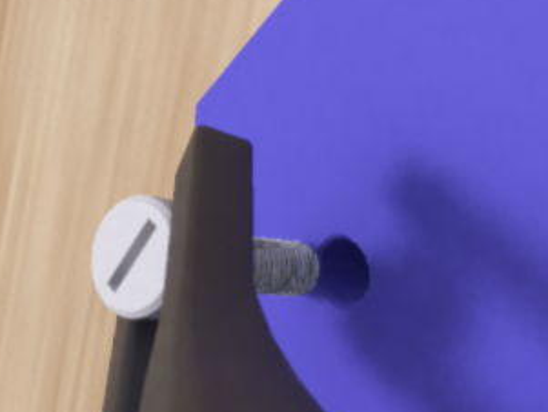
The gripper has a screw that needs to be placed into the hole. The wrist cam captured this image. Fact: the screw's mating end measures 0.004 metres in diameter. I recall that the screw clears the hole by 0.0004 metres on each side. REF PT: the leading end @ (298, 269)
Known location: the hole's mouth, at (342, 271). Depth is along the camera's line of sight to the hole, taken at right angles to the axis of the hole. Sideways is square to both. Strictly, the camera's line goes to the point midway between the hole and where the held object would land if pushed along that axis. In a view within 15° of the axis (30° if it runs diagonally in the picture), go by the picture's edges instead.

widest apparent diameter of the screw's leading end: 55 px
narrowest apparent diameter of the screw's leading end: 43 px
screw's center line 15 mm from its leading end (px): (174, 258)
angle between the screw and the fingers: 50 degrees
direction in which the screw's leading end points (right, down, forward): [0.56, 0.28, 0.78]

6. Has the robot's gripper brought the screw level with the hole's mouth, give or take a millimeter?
yes
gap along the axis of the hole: 0.6 mm
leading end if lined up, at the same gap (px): (336, 273)
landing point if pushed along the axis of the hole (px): (304, 267)

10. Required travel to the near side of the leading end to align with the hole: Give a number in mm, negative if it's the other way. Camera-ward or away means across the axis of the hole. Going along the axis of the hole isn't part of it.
+3.7

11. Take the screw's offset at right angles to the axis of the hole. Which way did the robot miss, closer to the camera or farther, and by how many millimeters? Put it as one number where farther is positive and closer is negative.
+3.7 mm

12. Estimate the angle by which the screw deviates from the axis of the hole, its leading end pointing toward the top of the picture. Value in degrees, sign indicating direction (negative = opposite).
-10

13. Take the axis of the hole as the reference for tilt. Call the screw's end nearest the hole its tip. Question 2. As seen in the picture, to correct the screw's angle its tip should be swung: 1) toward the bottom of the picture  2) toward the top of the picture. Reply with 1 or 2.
2

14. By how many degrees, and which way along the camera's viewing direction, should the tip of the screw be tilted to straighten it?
12° toward the camera

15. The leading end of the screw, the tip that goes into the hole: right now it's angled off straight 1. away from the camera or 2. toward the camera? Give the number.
1
